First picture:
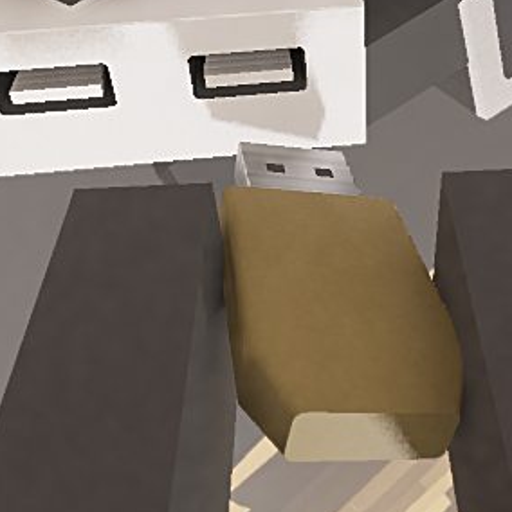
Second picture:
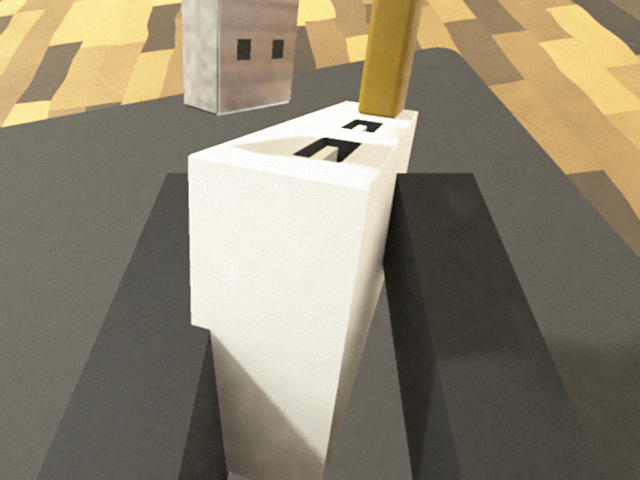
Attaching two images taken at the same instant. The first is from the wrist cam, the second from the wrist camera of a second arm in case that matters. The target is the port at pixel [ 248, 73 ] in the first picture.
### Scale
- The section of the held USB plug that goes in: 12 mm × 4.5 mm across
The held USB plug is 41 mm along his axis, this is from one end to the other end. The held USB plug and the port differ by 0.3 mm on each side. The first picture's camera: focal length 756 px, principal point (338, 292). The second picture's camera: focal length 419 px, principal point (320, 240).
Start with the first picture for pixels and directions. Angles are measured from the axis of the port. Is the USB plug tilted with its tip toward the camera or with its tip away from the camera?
It's tilted 3° with its tip away from the camera.
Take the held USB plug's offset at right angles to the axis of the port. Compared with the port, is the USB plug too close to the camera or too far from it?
Too far
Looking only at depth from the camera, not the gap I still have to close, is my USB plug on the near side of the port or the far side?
It's on the far side.
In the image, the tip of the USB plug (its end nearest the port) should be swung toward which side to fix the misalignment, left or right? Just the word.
right
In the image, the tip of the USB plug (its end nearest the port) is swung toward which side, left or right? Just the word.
left
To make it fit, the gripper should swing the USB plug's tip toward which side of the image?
Right
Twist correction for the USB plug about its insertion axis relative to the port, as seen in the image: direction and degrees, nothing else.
counterclockwise 15°
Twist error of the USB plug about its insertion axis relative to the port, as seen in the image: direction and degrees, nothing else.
clockwise 15°
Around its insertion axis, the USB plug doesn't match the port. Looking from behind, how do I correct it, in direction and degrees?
Counter-clockwise by 15°
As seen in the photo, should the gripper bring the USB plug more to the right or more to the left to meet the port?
It should bring it more to the left.
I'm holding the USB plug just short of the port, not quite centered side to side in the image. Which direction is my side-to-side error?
Rightward.
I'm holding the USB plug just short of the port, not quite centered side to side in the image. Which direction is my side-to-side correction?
Leftward.
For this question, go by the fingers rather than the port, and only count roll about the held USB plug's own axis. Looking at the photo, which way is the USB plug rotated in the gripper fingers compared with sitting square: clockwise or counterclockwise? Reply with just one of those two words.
clockwise
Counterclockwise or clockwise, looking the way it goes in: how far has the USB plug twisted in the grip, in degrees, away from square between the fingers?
clockwise, 14 degrees
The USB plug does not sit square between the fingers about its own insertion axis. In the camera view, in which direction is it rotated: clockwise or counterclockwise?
Clockwise
